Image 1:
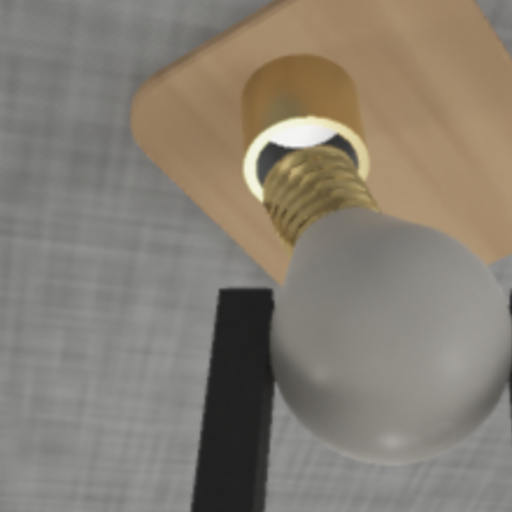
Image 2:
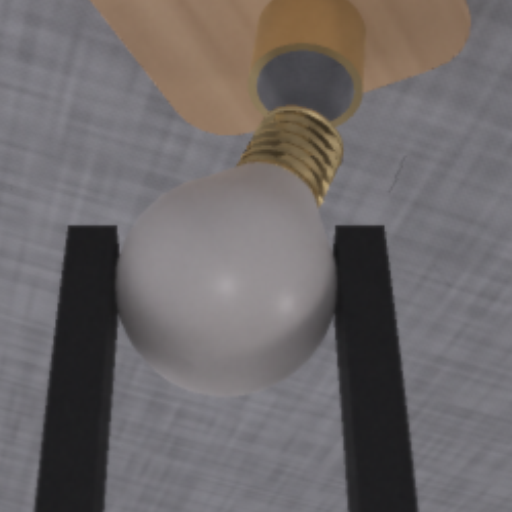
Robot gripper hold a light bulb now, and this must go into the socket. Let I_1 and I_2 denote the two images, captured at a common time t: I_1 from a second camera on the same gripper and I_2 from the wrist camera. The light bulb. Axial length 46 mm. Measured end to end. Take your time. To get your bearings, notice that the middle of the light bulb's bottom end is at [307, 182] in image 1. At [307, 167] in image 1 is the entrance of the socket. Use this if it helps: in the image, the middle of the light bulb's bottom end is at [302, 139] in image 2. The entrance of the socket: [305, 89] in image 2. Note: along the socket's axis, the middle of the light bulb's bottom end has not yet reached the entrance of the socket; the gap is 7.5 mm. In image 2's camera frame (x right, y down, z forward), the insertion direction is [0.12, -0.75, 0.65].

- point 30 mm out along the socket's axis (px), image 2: [289, 228]
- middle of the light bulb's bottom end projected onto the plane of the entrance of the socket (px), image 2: [306, 107]
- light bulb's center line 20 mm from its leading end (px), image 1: [358, 279]
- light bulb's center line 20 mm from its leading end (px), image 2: [256, 227]
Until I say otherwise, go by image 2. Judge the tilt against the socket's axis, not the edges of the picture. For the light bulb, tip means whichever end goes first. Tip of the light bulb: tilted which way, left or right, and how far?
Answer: 14.6° to the right
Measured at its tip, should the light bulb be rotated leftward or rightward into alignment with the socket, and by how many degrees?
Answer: Leftward, 14.6°
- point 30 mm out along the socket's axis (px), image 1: [324, 320]
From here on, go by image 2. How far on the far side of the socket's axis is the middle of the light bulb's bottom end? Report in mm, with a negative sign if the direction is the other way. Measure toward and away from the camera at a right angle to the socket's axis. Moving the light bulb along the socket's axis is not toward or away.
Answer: 3.7
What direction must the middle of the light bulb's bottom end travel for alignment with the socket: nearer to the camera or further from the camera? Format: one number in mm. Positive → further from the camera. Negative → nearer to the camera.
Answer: -3.7
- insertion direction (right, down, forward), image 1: [-0.12, -0.75, 0.65]
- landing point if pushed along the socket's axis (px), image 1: [303, 147]
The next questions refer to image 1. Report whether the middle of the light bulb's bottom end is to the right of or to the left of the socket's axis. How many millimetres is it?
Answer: 0.2 mm left
